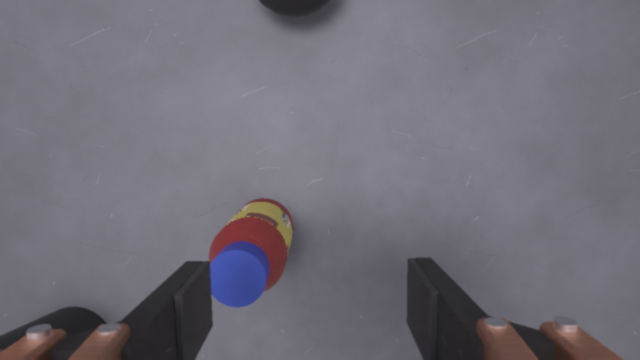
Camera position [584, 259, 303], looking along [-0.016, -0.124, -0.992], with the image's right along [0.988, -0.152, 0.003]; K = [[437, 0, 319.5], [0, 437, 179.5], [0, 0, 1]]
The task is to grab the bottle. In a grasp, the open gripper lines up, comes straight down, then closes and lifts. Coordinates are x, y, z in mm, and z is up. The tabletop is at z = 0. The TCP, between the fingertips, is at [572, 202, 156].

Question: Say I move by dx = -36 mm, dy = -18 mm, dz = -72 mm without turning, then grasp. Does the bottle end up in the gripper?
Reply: Yes

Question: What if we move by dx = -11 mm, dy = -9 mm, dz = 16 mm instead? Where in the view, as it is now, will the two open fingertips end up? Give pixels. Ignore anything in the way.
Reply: [170, 346] and [386, 342]

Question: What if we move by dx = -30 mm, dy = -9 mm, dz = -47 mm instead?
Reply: [176, 282] and [324, 280]

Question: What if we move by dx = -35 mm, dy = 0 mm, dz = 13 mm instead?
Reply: [93, 325] and [305, 322]
